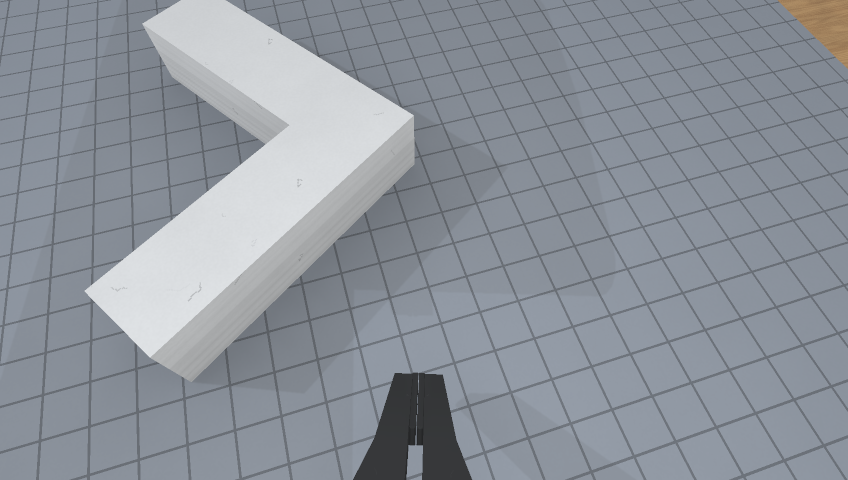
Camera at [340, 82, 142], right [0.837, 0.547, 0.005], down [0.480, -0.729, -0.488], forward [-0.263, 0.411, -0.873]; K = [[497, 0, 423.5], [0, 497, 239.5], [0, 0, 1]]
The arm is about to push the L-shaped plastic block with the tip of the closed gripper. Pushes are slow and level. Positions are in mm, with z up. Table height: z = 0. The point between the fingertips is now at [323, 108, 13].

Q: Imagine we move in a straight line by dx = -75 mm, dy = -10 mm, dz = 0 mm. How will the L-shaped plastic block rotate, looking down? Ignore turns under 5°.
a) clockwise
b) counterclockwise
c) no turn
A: a

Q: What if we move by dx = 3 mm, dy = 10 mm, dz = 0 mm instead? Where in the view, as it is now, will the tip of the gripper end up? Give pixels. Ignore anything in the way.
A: [450, 353]

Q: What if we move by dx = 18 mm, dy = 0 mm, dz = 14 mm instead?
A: [486, 410]

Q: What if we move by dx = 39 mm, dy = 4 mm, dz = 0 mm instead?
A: [566, 456]
